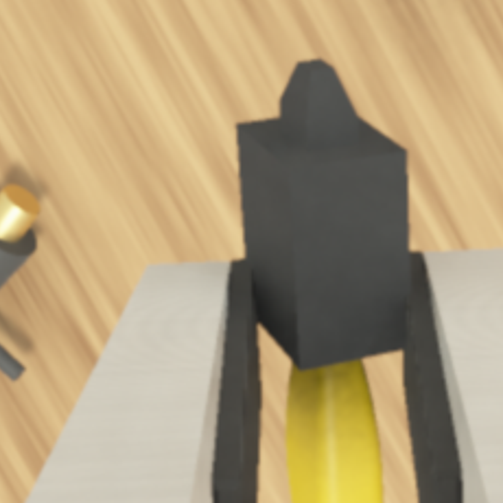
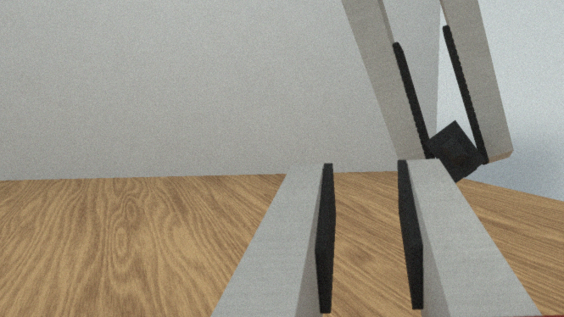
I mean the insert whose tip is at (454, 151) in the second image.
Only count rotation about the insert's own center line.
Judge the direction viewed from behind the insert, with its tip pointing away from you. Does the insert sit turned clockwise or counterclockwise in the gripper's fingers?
clockwise
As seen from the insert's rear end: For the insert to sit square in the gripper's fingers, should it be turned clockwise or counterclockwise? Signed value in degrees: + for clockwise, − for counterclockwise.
-20
